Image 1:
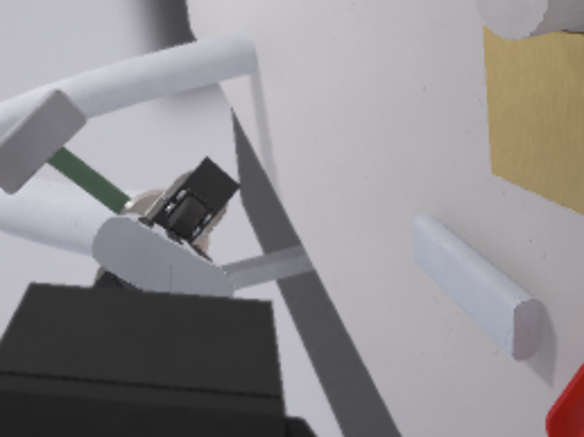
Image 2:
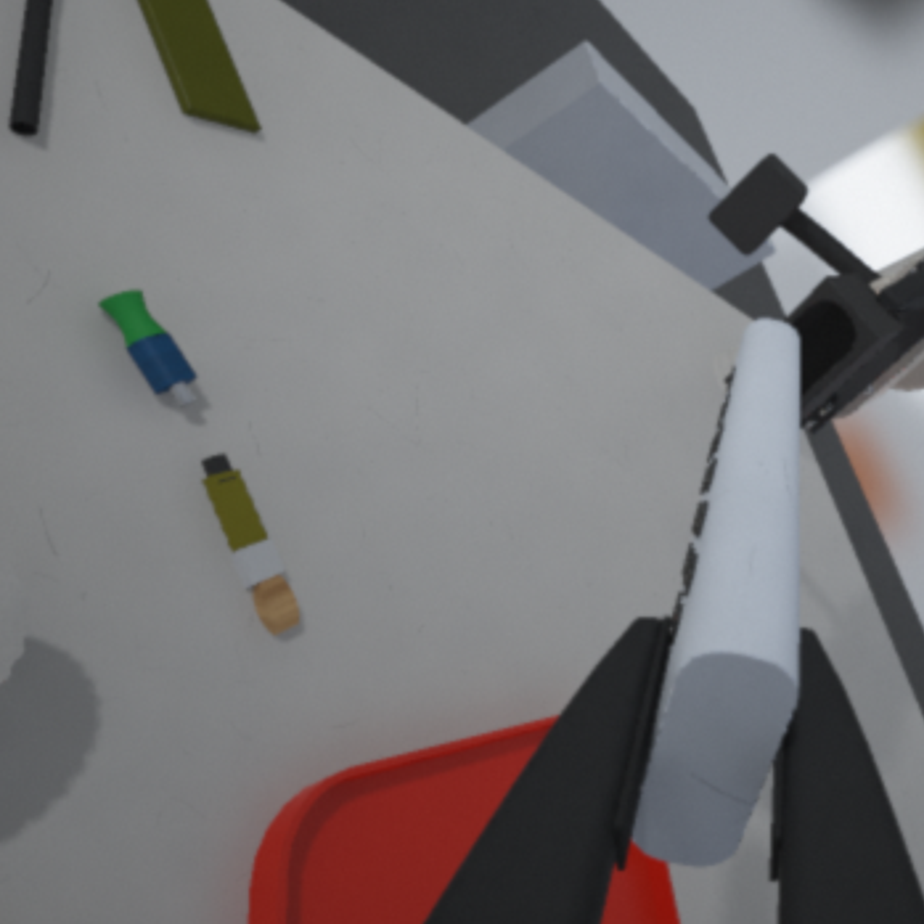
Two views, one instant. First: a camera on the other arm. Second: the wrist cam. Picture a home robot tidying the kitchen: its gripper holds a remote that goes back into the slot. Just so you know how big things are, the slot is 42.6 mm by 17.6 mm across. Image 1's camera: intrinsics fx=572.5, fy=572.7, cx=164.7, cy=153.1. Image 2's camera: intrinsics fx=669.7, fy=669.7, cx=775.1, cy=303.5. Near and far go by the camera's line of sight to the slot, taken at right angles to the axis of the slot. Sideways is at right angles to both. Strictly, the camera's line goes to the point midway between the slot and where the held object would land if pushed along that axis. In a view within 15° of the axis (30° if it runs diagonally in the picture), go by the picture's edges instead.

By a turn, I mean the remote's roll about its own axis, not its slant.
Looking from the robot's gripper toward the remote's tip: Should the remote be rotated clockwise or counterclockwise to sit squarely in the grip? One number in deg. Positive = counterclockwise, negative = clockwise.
12
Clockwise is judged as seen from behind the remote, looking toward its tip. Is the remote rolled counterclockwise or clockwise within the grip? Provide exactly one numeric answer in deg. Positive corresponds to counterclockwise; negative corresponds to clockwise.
-12
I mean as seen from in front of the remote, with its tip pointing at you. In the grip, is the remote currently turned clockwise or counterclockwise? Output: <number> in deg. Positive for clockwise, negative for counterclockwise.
-12
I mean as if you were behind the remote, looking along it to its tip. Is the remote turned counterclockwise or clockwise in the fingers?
Clockwise
